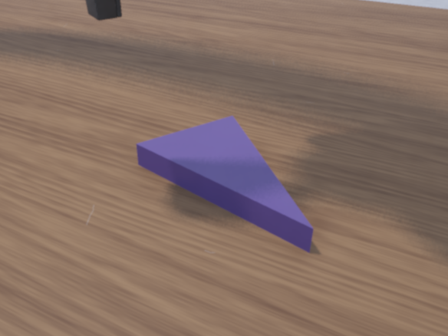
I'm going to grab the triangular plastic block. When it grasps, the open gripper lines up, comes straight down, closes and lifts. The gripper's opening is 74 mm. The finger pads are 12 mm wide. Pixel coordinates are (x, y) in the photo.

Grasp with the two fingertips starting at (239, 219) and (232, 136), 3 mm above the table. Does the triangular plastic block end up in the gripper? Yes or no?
No
